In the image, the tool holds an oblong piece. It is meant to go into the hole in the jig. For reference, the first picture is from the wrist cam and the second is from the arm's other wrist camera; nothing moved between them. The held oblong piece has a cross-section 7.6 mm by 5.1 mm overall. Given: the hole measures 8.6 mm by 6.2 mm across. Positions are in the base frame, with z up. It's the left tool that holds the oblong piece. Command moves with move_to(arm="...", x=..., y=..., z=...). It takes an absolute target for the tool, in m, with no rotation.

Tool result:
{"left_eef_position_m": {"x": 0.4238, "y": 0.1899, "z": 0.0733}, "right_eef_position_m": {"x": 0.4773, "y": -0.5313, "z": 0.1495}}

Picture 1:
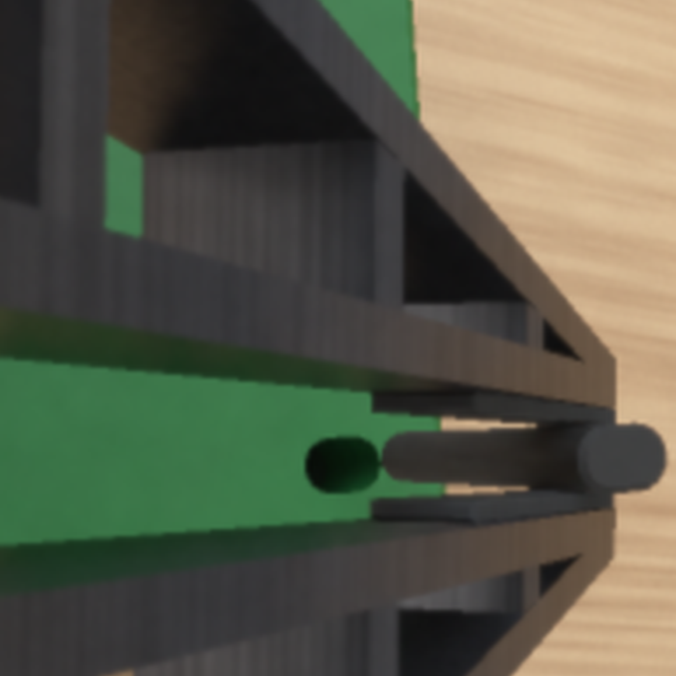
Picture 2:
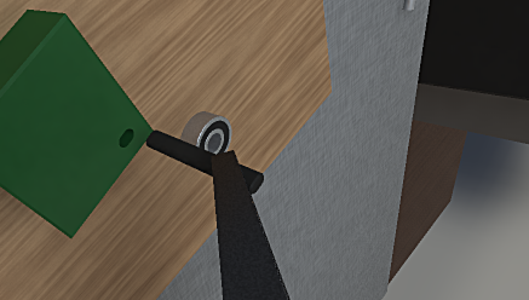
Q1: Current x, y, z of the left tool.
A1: {"x": 0.4238, "y": 0.1899, "z": 0.0733}
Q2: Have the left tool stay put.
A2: move_to(arm="left", x=0.4238, y=0.1899, z=0.0733)
